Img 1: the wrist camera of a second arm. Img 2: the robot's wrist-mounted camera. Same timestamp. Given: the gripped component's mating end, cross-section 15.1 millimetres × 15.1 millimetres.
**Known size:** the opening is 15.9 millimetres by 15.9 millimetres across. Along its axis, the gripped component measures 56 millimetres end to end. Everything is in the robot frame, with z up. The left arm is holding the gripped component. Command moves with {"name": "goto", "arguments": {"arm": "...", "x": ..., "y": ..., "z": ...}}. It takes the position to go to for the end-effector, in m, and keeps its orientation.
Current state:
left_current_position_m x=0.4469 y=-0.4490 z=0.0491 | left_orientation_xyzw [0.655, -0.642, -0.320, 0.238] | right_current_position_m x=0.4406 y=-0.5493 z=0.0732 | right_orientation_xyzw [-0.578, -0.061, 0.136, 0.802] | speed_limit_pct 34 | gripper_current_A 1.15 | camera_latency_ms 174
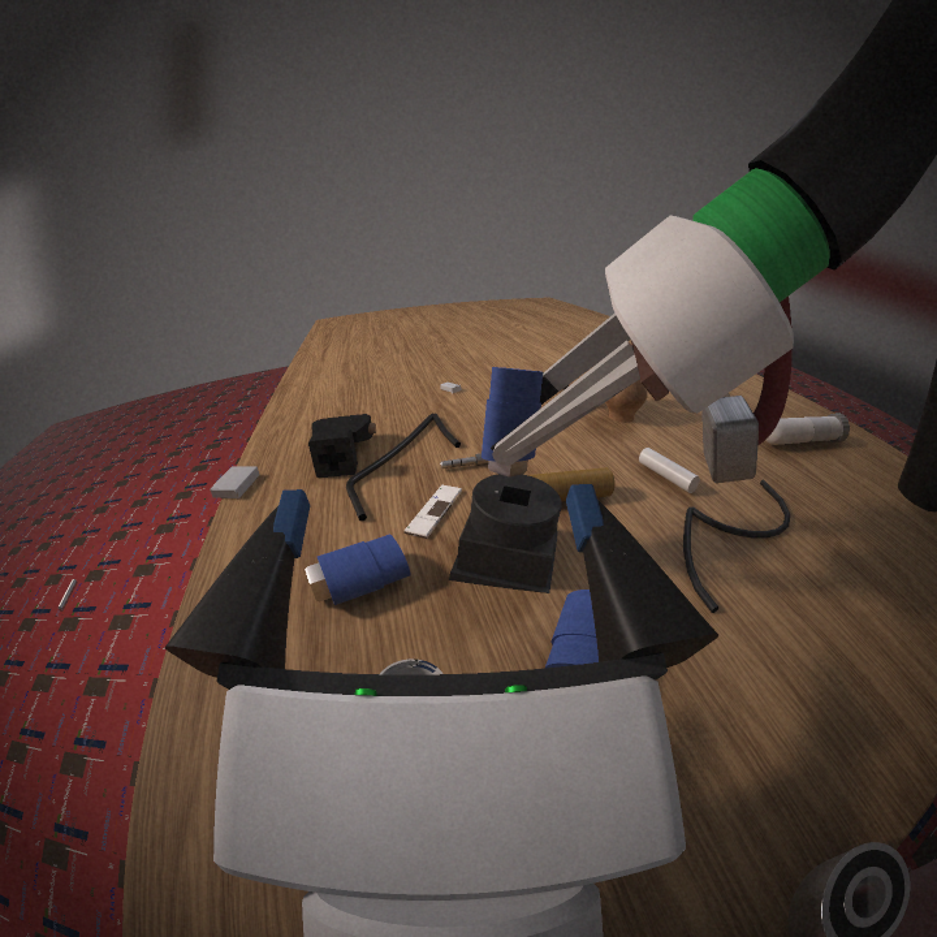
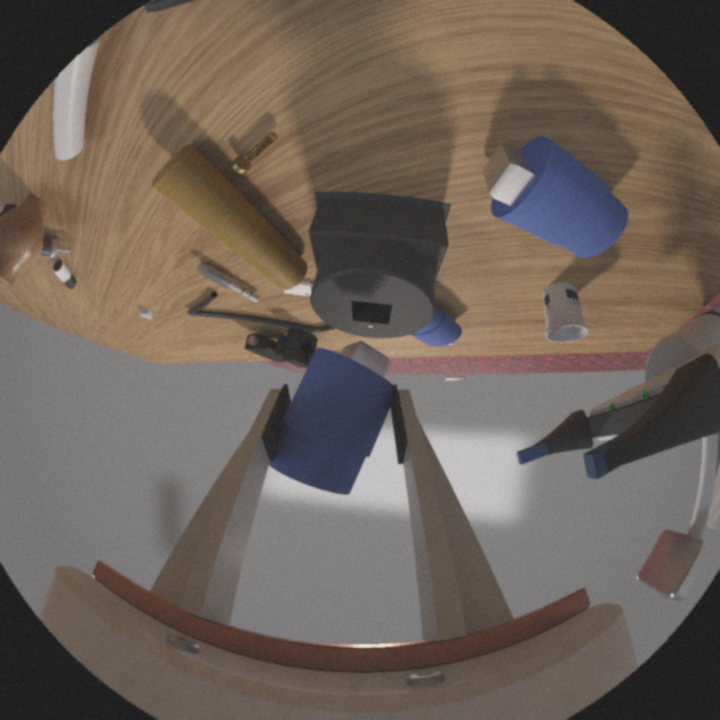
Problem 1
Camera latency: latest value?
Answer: 174 ms
